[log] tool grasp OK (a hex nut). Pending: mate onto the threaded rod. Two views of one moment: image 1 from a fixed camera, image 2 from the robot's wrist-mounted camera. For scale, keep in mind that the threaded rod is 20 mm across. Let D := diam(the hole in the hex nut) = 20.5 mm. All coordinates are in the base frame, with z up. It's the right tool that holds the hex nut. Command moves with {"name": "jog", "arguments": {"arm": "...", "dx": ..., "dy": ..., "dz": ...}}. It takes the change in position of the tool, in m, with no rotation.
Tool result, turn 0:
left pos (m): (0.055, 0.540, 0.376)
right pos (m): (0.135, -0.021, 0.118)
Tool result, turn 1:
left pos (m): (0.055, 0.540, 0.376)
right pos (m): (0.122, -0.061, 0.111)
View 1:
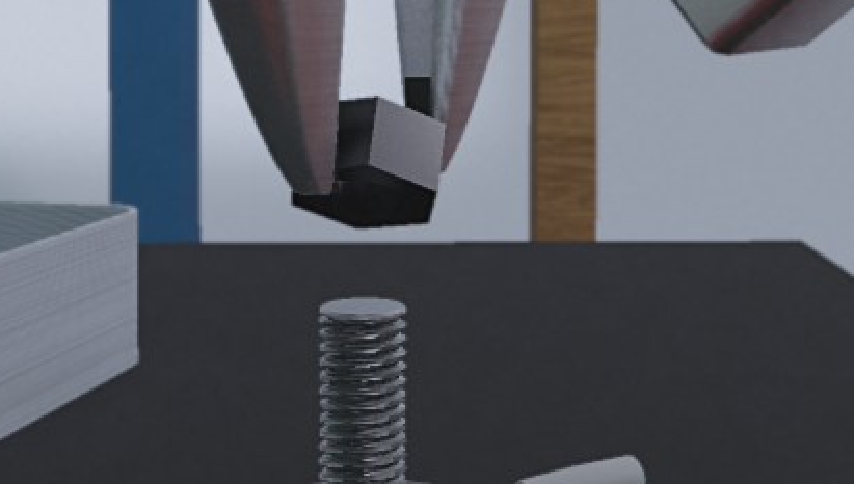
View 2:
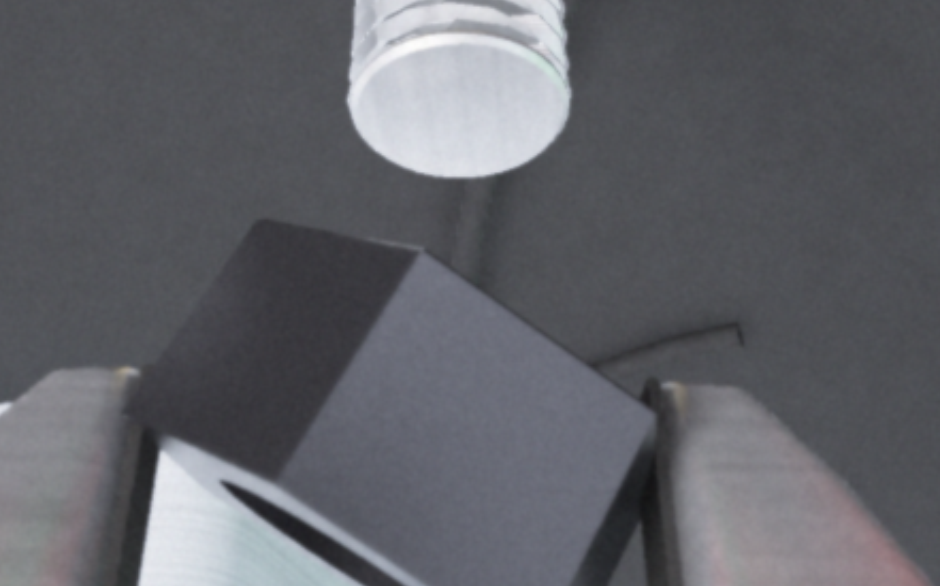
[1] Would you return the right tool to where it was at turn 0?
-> {"name": "jog", "arguments": {"arm": "right", "dx": 0.013, "dy": 0.040, "dz": 0.007}}
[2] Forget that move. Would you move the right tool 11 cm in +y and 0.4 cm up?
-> {"name": "jog", "arguments": {"arm": "right", "dx": 0.000, "dy": 0.110, "dz": 0.004}}
